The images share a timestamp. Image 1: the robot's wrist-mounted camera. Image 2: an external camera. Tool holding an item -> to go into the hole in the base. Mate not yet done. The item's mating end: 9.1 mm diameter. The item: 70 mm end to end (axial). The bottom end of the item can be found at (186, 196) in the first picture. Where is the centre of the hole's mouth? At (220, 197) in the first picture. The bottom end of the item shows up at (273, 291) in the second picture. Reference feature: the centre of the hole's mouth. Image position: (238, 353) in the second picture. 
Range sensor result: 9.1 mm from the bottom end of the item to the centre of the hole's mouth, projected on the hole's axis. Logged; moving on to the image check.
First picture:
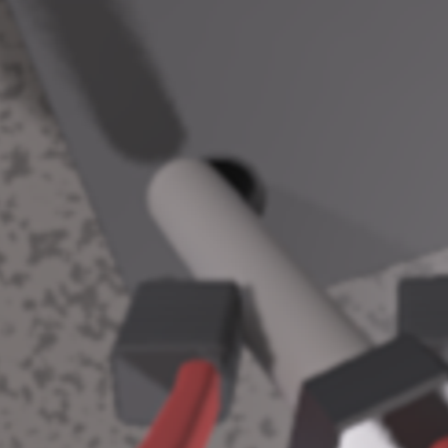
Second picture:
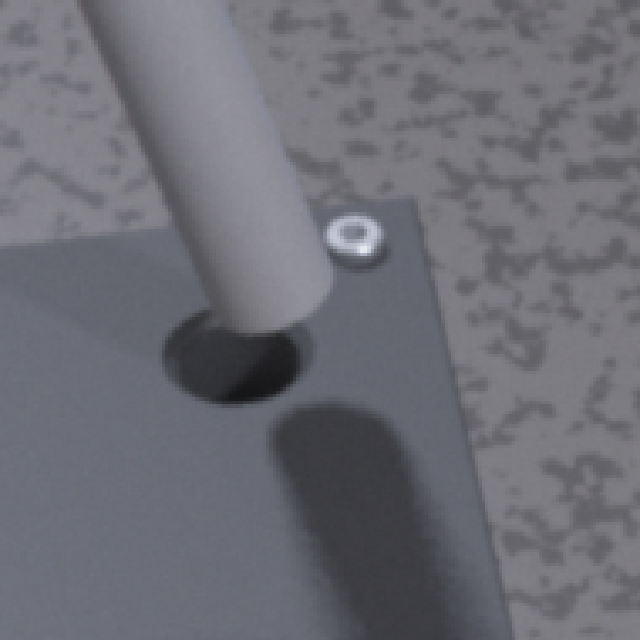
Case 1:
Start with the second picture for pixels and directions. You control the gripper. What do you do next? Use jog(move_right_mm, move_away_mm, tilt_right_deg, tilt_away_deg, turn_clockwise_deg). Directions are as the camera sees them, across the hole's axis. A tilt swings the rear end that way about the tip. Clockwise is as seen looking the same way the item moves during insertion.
jog(-3.0, 4.2, 15, -4, 0)
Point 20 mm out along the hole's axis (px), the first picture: (219, 256)
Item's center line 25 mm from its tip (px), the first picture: (246, 271)
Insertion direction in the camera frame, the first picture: [-0.09, -0.38, 0.92]
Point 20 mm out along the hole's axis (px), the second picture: (219, 137)
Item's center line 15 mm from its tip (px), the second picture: (203, 125)
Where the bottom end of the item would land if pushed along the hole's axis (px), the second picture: (281, 387)
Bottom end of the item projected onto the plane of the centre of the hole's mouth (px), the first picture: (188, 172)
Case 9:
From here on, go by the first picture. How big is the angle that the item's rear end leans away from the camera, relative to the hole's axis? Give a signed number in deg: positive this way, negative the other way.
-2
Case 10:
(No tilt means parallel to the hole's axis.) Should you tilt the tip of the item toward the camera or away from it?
toward
